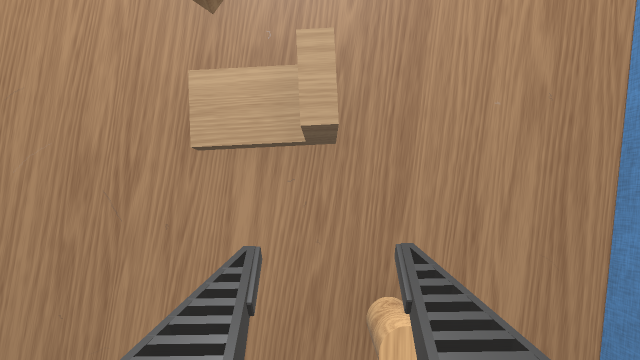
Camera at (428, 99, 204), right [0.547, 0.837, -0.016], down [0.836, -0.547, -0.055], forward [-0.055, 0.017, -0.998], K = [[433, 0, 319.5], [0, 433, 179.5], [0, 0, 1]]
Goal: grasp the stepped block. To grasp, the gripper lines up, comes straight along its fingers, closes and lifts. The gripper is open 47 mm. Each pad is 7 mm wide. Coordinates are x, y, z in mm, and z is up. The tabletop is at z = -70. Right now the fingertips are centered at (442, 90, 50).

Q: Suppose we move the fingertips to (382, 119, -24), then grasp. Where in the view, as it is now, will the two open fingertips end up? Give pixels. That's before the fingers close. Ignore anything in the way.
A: (267, 111) and (355, 109)

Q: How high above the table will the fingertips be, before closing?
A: 46 mm

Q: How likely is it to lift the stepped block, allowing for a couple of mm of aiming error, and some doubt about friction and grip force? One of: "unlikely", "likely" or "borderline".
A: likely

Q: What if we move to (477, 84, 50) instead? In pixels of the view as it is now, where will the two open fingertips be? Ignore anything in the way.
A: (299, 345) and (434, 343)

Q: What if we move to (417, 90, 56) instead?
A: (218, 192) and (356, 190)
